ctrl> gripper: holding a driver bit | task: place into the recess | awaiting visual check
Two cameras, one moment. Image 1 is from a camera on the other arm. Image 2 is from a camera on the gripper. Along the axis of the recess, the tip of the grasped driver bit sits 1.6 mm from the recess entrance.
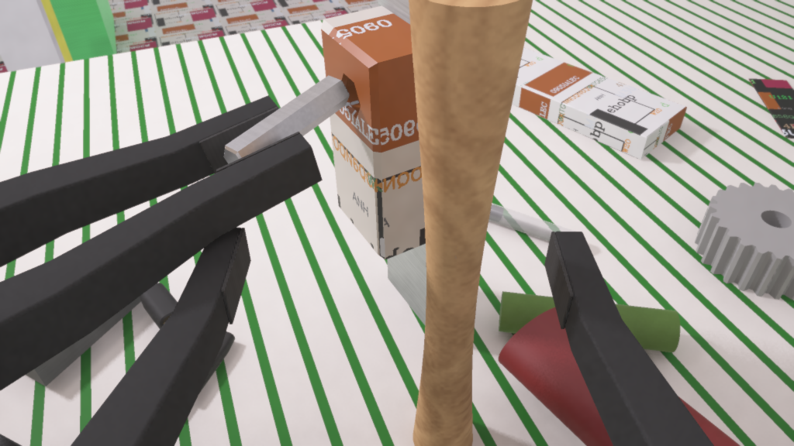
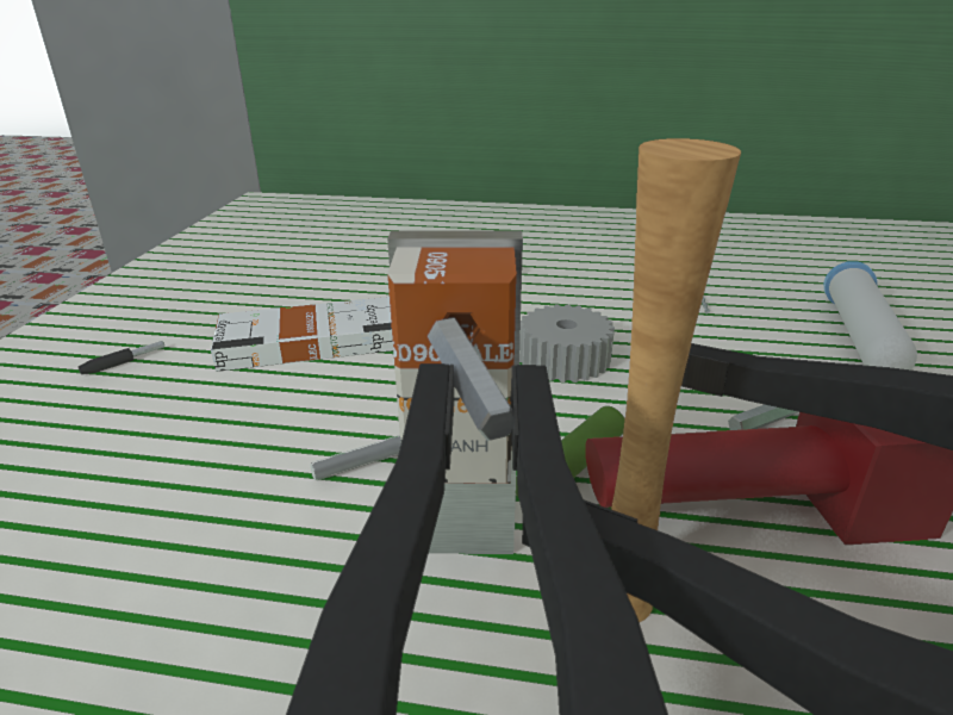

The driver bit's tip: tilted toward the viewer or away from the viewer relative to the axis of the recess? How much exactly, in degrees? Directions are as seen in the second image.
3.8° toward
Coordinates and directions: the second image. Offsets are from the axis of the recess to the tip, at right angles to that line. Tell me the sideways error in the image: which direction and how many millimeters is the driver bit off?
Left, 4.1 mm
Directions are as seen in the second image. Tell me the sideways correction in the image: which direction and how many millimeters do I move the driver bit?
Right, 4.1 mm
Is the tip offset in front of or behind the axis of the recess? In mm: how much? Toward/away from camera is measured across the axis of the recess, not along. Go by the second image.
0.2 mm in front
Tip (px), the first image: (338, 89)
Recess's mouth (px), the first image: (350, 96)
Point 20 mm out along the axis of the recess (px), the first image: (284, 115)
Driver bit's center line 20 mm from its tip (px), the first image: (288, 124)
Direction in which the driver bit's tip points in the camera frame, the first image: [0.63, -0.59, 0.51]
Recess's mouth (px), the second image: (460, 331)
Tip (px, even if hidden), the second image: (444, 332)
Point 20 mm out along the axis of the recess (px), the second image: (457, 370)
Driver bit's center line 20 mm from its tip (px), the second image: (470, 375)
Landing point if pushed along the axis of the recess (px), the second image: (444, 329)
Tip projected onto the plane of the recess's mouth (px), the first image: (343, 88)
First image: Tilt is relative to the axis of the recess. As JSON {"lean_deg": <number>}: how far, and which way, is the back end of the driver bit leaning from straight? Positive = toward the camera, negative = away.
{"lean_deg": 15.4}
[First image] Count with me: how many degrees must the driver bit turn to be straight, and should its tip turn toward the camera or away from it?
15.4 degrees, toward the camera.
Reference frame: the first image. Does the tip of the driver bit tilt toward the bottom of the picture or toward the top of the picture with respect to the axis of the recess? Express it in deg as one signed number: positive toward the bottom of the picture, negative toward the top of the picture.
-15.7
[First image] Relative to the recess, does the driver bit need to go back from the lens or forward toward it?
Forward toward the lens, 3.2 mm.
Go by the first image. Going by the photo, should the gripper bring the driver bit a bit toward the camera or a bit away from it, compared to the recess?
A bit toward the camera, 3.2 mm.
